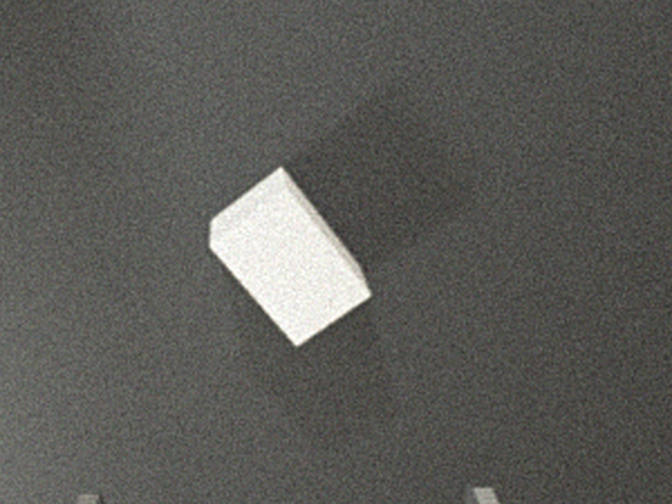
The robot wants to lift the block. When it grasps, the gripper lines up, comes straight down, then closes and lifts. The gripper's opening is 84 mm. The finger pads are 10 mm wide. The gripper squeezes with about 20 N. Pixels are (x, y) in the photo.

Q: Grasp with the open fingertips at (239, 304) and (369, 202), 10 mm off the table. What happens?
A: It's held firmly, and lifts cleanly.
